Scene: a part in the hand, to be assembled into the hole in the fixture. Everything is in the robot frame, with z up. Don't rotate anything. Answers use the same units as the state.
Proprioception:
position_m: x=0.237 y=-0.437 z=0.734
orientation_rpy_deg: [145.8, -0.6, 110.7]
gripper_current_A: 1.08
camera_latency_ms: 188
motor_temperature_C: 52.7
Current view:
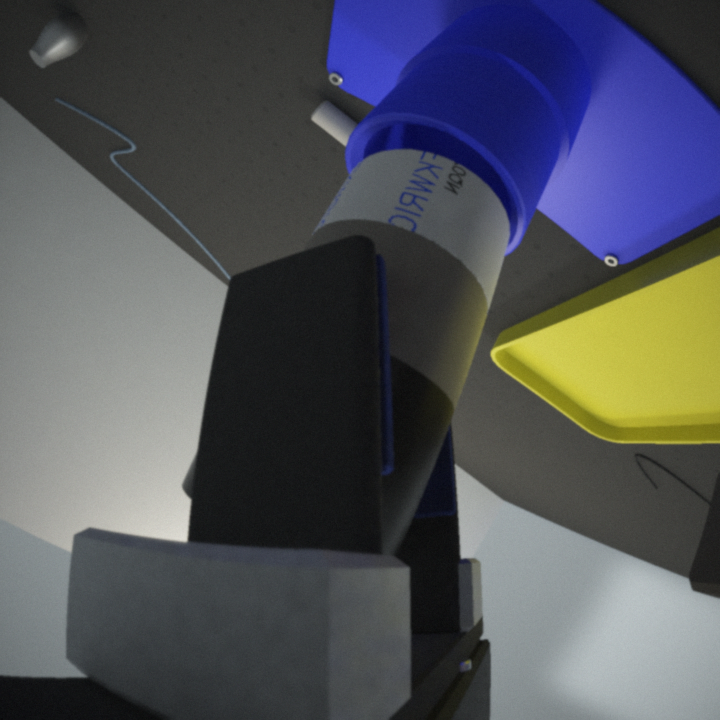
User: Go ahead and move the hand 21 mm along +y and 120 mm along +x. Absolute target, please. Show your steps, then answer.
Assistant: Now at x=0.237 y=-0.437 z=0.734
Move by x=0.120 y=0.021 z=0.000
x: 0.237 + 0.120 = 0.357
y: -0.437 + 0.021 = -0.416
z: 0.734 + 0.000 = 0.734
=> x=0.357 y=-0.416 z=0.734

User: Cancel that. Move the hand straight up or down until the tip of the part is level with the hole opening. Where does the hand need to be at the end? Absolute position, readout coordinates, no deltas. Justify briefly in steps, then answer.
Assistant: Now at x=0.237 y=-0.437 z=0.734
Move by x=0.000 y=0.000 z=-0.006
x: 0.237 + 0.000 = 0.237
y: -0.437 + 0.000 = -0.437
z: 0.734 - 0.006 = 0.728
=> x=0.237 y=-0.437 z=0.728
